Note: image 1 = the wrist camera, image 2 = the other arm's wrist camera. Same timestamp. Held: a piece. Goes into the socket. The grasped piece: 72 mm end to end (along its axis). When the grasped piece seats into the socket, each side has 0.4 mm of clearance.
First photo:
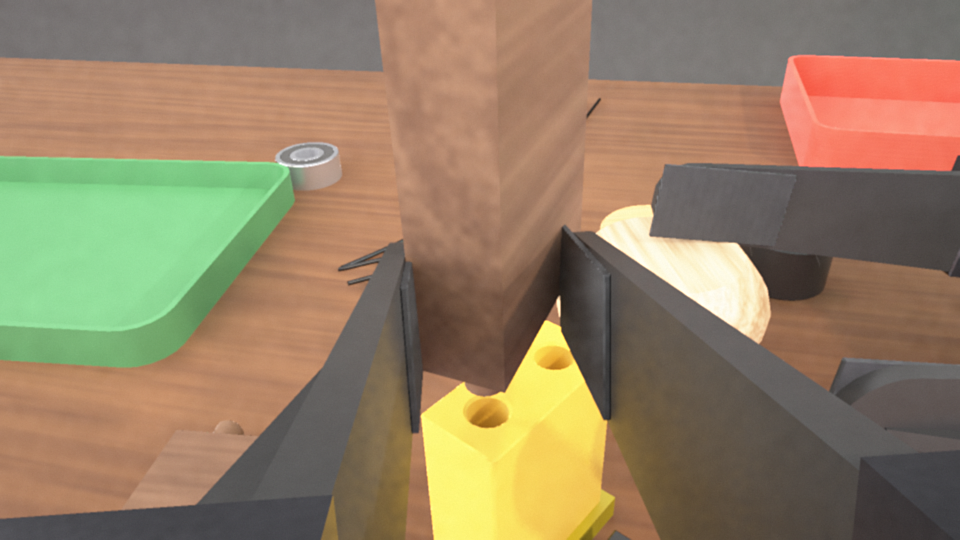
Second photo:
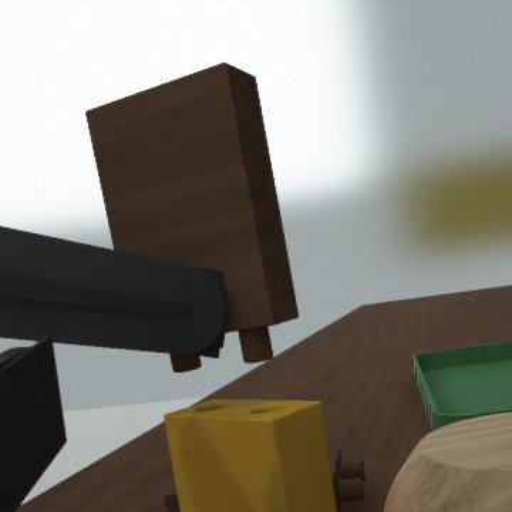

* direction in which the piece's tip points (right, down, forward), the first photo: [0.04, 0.83, 0.56]
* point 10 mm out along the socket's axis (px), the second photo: (233,371)
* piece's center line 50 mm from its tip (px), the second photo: (185,178)
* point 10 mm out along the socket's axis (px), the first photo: (522,344)
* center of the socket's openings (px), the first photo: (522,381)
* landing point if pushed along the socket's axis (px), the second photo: (229,407)
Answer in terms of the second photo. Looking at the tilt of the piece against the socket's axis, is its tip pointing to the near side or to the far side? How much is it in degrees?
near side, 1°
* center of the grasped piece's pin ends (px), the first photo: (507,347)
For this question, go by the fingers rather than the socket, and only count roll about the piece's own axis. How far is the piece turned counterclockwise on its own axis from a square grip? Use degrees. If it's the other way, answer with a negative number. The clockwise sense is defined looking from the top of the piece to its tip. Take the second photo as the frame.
-27
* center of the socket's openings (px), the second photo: (239,408)
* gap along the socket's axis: 11.6 mm
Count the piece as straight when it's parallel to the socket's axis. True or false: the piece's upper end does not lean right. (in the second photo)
true
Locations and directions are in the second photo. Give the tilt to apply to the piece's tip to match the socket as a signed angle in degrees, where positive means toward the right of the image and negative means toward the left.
-2°
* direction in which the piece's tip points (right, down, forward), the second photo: [0.18, 0.98, 0.12]
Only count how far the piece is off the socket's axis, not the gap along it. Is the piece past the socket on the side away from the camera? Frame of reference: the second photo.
Yes
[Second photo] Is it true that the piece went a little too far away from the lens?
Yes
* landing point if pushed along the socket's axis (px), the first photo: (508,391)
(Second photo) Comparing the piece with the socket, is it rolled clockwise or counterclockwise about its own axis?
counterclockwise
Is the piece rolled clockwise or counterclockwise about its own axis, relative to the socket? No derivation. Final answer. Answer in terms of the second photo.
counterclockwise
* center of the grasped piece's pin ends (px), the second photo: (222,365)
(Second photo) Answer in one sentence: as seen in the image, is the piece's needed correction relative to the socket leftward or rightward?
Its needed correction is rightward.
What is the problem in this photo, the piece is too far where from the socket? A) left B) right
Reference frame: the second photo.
A
